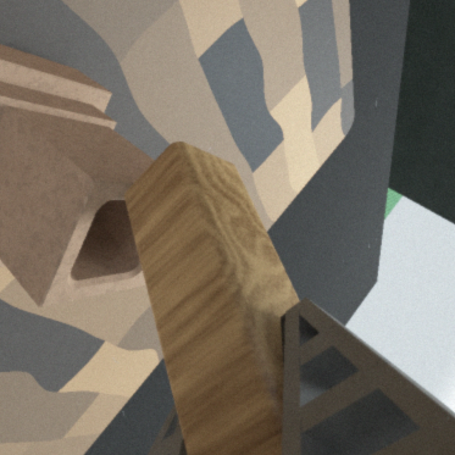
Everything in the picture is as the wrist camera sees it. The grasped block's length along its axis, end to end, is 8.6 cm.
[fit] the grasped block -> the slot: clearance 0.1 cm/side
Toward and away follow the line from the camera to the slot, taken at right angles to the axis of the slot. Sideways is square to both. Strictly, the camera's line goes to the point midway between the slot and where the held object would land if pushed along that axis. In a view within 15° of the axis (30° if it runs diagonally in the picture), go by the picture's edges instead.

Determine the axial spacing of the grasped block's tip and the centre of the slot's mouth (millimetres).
7.1
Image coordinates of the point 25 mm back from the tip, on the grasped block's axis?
(216, 276)
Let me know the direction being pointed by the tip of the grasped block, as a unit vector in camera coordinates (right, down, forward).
[-0.36, -0.72, 0.59]
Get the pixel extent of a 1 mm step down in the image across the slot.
4.4
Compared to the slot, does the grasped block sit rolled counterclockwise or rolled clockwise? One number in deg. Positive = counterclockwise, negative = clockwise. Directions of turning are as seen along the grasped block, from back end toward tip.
-3
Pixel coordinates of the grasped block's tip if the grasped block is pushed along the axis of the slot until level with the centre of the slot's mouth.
(161, 166)
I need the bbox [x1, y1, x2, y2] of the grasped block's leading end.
[119, 137, 239, 216]
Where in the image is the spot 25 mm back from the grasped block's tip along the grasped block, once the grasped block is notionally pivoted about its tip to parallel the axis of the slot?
(265, 242)
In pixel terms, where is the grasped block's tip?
(181, 181)
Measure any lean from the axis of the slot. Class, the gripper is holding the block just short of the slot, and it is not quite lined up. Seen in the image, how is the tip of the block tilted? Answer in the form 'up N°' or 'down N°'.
up 26°
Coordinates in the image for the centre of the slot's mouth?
(124, 241)
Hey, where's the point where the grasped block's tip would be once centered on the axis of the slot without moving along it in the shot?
(142, 258)
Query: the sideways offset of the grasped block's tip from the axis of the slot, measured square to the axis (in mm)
20.6
